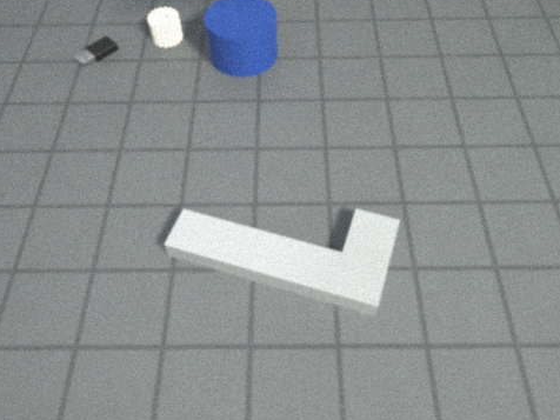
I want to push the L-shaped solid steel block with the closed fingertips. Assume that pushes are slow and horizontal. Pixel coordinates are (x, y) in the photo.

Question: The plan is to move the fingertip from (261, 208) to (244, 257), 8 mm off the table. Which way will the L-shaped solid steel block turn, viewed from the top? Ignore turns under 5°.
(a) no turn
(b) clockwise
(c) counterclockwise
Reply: c
